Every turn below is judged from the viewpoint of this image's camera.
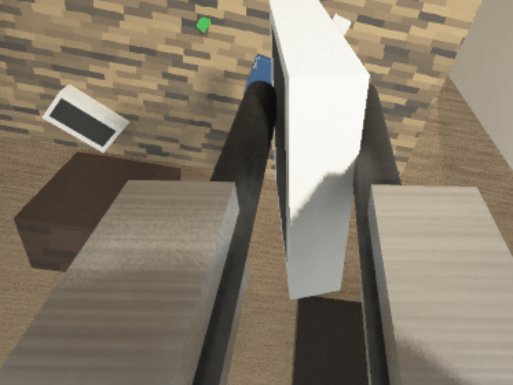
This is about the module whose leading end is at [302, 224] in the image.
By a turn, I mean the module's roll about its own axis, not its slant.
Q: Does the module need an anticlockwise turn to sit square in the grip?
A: no
